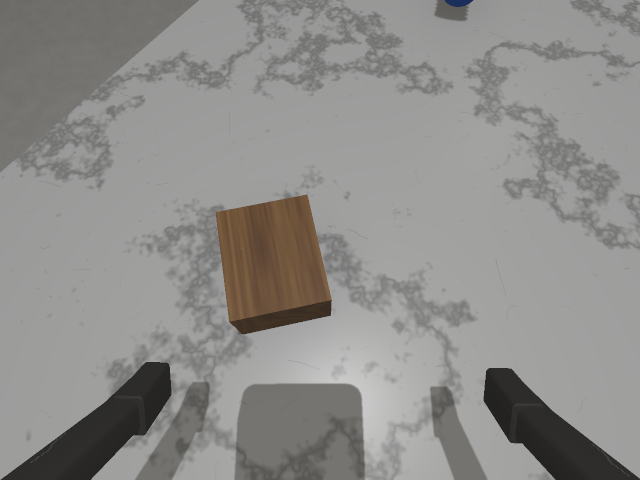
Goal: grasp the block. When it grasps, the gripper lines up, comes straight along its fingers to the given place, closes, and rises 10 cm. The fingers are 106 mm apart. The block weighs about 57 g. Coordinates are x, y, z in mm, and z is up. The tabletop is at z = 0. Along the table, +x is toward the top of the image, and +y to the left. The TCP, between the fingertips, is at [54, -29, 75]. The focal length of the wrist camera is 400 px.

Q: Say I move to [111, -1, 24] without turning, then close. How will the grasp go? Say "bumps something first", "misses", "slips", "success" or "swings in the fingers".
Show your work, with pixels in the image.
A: Open fingertips: [169, 269] and [375, 272]
Their height above the table: 24 mm
Way in: clear.
The fingers overlap it by 15 mm from their tips.
Width at the pads: 52 mm
Once gripped, the pads press on it about 10° from head-on.
Weight: about 57 g
Center of mass: [274, 265]
The pads can hold that.
Answer: success
